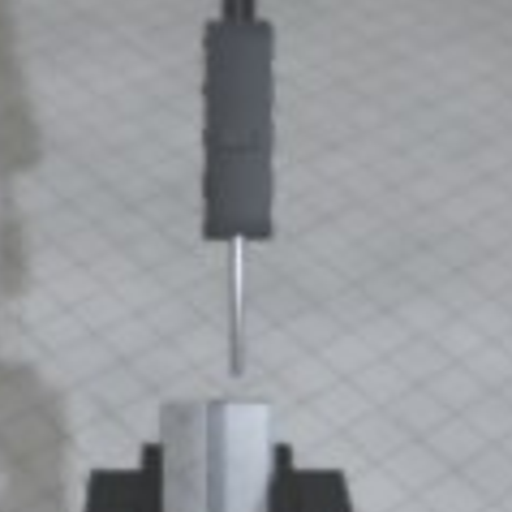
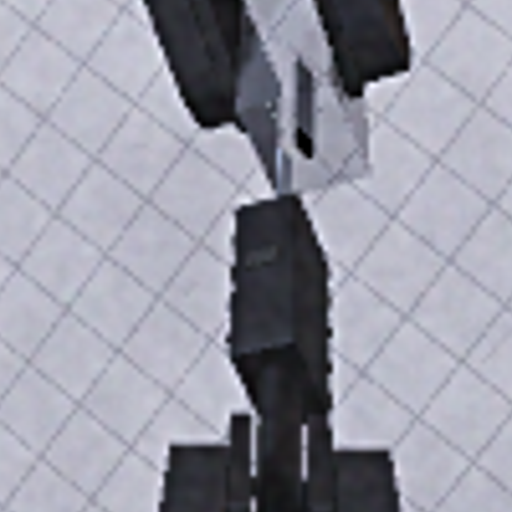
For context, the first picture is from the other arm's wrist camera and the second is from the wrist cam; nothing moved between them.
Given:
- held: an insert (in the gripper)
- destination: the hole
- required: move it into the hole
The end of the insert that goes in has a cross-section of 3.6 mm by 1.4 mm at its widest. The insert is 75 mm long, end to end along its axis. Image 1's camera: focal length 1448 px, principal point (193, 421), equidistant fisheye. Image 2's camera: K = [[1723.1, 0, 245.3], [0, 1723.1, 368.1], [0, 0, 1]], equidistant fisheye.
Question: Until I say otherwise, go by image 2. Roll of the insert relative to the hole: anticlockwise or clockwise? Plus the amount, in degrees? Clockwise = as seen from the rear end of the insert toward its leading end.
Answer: Can't tell exactly from this view: probably between 36° clockwise and 8° anticlockwise. A closer look or another angle would help.

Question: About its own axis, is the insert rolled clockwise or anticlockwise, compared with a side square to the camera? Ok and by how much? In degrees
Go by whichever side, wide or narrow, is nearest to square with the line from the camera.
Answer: Can't tell exactly from this view: probably between 3° anticlockwise and 46° anticlockwise. I'd look again from closer, or from another side.

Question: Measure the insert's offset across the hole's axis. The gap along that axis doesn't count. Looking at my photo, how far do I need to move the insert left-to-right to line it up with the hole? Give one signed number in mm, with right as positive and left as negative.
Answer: +2.1 mm

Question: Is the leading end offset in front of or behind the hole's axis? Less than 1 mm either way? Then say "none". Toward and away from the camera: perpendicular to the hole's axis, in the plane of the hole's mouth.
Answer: none

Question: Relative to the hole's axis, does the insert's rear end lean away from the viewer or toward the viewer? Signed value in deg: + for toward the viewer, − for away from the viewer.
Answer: 0
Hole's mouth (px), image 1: (216, 400)
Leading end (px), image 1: (236, 375)
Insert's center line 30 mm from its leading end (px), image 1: (238, 73)
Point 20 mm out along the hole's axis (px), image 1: (216, 198)
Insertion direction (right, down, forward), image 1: [0.00, 1.00, 0.07]
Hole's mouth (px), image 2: (304, 144)
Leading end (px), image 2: (284, 159)
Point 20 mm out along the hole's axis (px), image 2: (304, 264)
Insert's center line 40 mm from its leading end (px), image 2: (279, 431)
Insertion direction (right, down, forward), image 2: [0.02, -0.69, 0.73]
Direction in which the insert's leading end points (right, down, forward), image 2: [0.03, -0.69, 0.72]
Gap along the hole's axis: 2.5 mm
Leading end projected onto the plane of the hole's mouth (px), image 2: (284, 145)
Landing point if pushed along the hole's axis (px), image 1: (236, 400)
